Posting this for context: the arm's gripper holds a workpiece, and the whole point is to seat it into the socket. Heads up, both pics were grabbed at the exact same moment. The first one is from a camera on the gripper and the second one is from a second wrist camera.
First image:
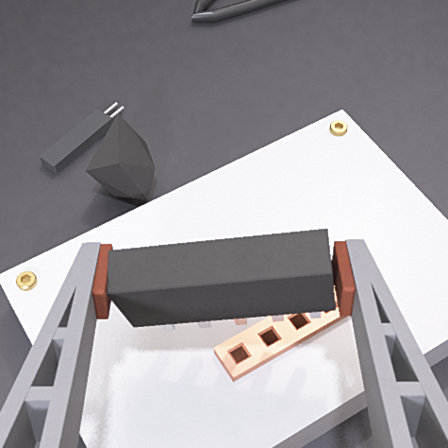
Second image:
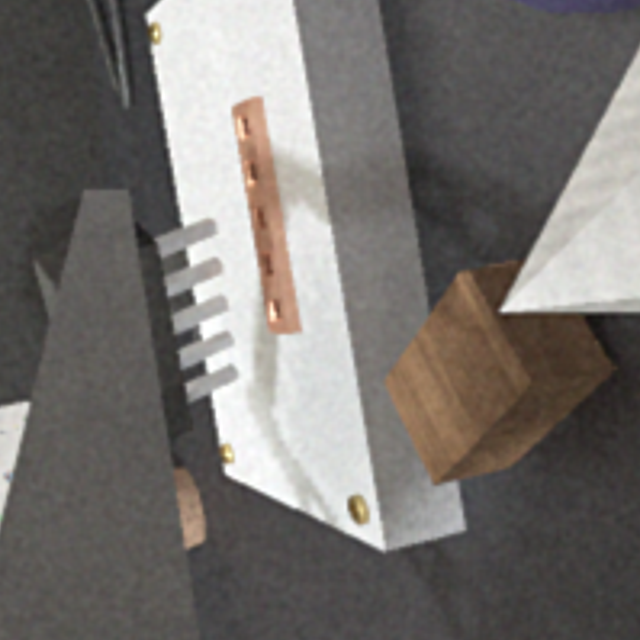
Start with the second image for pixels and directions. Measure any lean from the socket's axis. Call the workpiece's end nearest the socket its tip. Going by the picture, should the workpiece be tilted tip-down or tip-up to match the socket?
tip-down
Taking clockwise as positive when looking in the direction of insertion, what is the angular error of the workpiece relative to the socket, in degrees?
31°
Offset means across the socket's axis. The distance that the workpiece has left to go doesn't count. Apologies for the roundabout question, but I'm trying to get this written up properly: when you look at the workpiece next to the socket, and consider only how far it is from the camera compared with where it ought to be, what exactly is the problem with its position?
It's too far from the camera
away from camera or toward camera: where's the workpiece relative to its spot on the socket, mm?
away from camera, 4.1 mm
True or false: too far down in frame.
True
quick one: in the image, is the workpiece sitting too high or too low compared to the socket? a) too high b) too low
b
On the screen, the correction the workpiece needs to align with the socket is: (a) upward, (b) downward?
(a) upward
